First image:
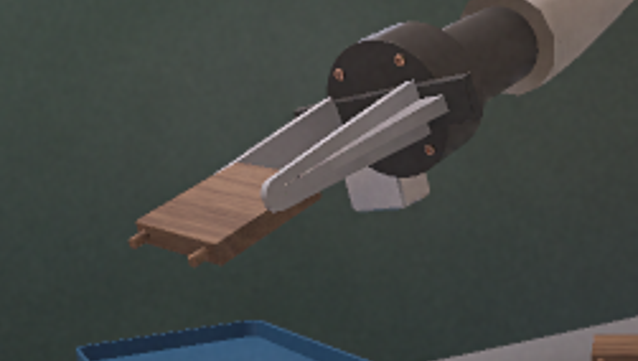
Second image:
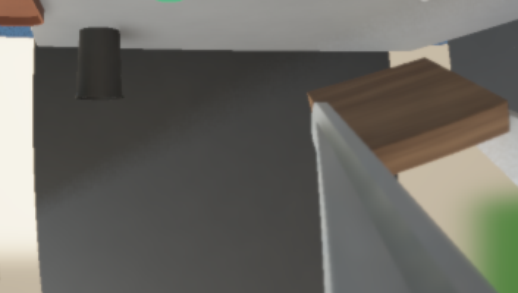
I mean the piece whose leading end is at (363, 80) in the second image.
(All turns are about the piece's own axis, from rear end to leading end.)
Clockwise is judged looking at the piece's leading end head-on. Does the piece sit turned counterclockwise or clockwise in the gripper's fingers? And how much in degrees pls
clockwise, 15.2°
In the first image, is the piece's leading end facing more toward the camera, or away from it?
toward
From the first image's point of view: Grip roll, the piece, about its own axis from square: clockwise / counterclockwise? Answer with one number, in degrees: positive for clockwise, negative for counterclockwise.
+15.2
